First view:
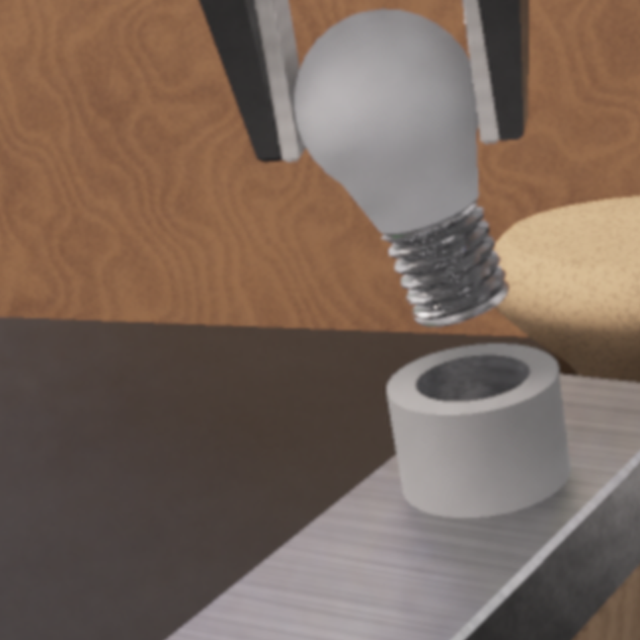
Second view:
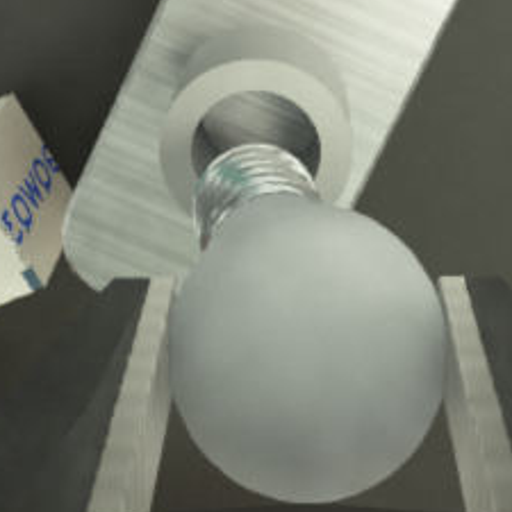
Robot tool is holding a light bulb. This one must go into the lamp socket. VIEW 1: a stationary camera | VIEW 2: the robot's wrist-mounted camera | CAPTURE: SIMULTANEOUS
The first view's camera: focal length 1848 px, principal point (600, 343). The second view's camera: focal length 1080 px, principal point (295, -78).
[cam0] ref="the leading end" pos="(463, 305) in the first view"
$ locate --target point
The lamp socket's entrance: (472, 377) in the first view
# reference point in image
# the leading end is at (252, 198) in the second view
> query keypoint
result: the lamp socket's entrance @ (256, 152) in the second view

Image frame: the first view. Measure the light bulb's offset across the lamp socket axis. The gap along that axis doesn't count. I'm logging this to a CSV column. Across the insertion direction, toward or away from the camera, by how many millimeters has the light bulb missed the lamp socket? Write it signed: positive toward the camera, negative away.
-1
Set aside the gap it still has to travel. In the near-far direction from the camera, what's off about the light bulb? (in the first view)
It's too far from the camera.
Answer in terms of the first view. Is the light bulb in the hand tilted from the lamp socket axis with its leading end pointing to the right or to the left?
right
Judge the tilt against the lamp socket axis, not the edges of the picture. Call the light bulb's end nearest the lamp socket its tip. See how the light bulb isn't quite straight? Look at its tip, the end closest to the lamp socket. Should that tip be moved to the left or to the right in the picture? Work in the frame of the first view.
Left
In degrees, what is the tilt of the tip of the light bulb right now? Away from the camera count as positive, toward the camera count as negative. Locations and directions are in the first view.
-2°
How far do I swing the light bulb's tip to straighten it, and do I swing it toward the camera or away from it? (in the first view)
2°, away from the camera
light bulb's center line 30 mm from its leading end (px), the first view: (372, 61)
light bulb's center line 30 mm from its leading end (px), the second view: (322, 386)
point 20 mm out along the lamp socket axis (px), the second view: (245, 244)
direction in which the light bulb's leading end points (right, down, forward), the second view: [-0.20, -0.19, 0.96]
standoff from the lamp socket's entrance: 9 mm
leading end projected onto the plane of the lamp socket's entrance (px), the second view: (256, 162)
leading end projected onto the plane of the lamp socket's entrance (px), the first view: (473, 374)
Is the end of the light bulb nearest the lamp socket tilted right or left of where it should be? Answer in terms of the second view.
left
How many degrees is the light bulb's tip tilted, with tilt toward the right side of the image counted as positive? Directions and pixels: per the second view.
-12°
